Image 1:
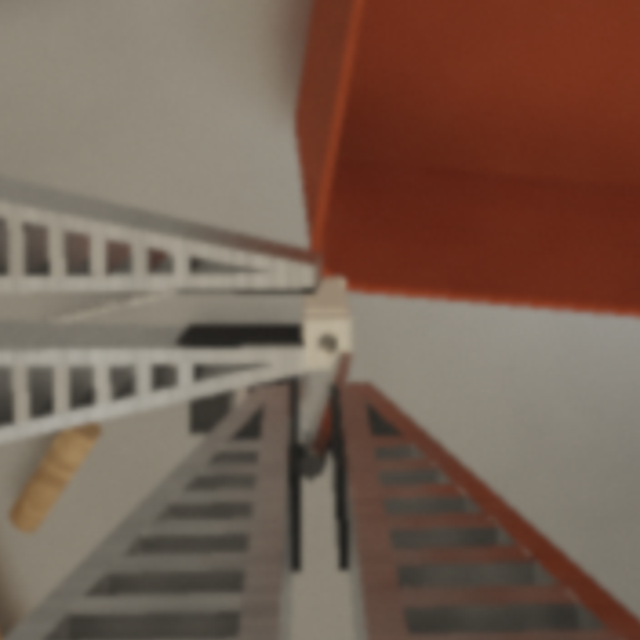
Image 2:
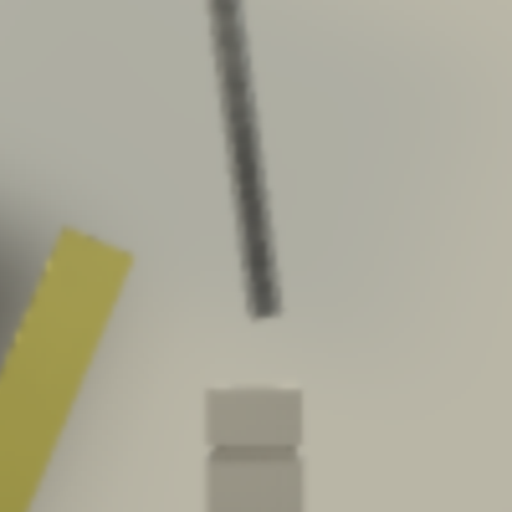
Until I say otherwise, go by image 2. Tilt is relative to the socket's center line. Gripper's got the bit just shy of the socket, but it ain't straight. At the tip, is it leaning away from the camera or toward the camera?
Away
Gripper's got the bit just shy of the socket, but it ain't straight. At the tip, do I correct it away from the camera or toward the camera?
Toward
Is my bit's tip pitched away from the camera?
Yes.
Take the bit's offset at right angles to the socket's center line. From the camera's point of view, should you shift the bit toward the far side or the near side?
The near side
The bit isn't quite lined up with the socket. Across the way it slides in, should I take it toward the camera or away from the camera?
toward
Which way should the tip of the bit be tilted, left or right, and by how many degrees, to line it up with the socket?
Left, 7 degrees
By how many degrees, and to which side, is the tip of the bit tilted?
7° to the right
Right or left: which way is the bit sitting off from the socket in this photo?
right
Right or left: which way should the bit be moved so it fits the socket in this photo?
left
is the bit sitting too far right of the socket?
yes
